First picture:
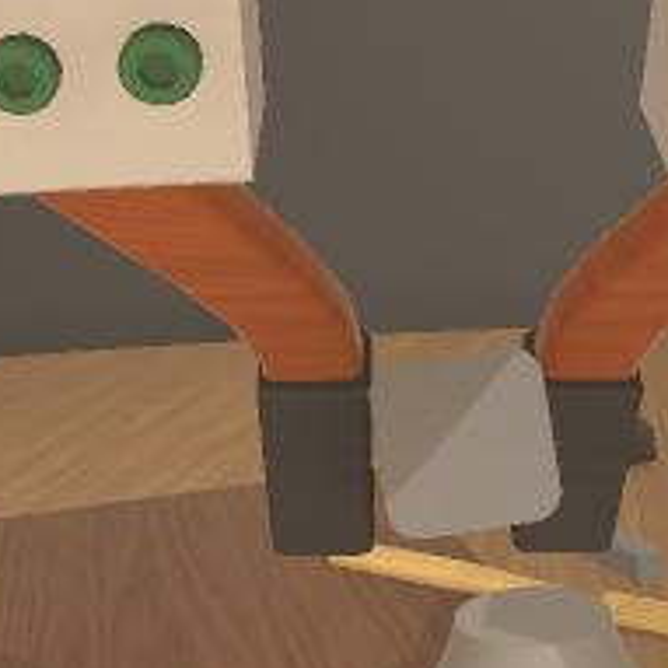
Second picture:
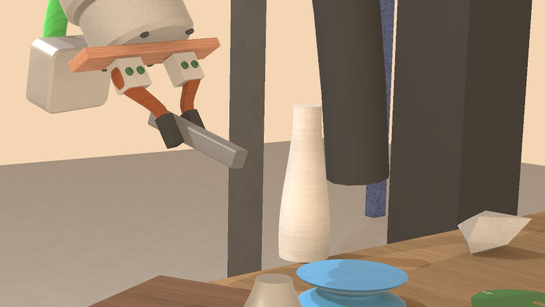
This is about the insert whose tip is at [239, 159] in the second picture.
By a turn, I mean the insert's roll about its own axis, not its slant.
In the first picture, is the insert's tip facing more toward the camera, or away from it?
Away
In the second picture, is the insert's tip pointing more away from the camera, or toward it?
Toward
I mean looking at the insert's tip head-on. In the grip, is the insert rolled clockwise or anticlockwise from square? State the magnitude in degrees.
8° clockwise
